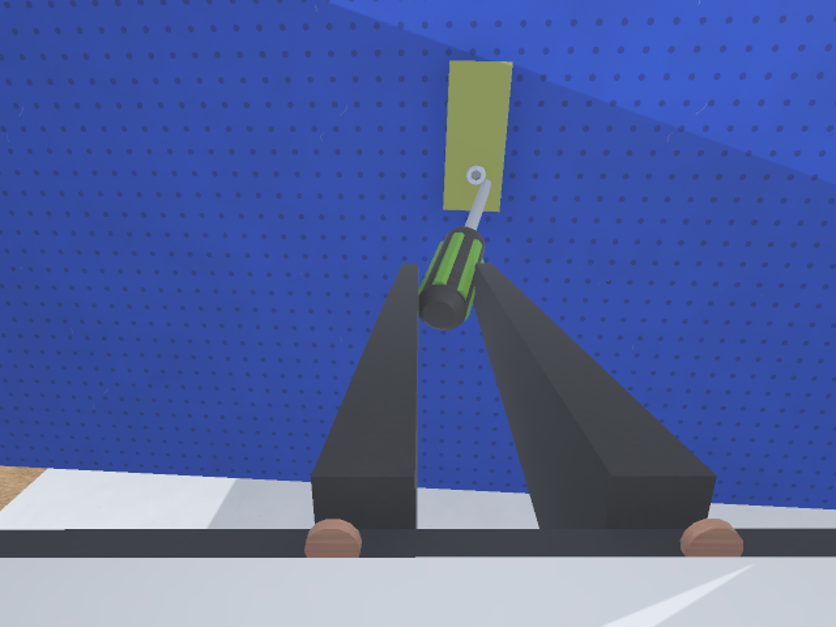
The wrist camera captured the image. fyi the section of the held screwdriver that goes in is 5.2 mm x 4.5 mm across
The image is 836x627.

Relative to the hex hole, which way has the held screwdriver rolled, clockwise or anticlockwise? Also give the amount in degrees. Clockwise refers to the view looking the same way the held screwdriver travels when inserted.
Unclear from this view: probably between 28° clockwise and 6° anticlockwise. A closer look or another angle would help.
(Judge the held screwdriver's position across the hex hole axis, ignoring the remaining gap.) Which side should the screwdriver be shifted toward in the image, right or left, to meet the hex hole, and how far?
Left, 4 mm
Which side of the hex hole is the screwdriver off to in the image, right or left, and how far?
Right, 4 mm
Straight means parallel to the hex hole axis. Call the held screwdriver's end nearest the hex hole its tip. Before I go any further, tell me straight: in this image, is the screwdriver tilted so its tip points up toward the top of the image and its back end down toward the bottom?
Yes
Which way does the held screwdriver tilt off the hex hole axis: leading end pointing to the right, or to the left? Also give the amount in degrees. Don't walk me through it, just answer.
Right, 9°
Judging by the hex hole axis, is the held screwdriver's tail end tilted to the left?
Yes
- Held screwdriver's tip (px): (486, 183)
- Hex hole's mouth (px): (476, 175)
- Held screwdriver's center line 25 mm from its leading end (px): (479, 202)
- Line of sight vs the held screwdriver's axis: 21°
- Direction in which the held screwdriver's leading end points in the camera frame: [0.24, -0.56, 0.79]
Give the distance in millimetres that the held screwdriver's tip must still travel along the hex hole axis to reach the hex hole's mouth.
Can't tell exactly from nearly end-on: probably 15 to 46 mm. A look from the side would settle it.
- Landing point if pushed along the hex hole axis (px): (483, 173)
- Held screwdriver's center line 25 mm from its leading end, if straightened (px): (489, 192)
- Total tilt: 15°
